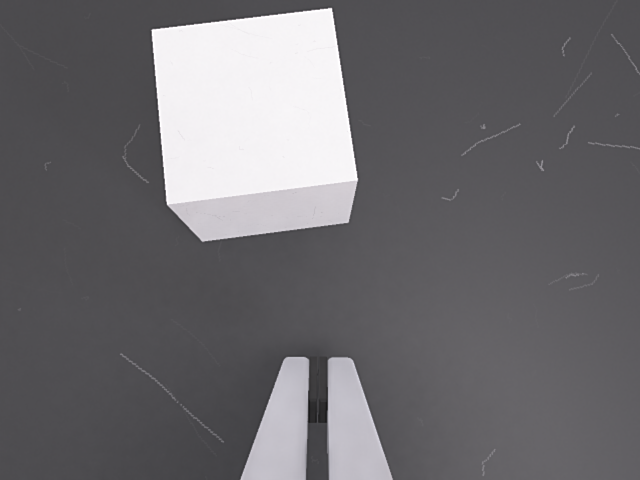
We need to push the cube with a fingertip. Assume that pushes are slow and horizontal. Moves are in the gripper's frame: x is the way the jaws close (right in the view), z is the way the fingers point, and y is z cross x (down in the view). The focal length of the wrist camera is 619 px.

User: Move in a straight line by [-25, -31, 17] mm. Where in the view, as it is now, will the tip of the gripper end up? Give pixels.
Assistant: [210, 207]

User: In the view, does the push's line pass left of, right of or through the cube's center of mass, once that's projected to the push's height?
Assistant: Left of it

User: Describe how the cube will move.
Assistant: It slides, and turns clockwise by about 15° (seen from above).

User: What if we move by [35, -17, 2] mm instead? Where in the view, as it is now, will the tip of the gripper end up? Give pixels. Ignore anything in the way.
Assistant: [486, 293]

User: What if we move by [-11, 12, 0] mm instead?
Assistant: [268, 414]
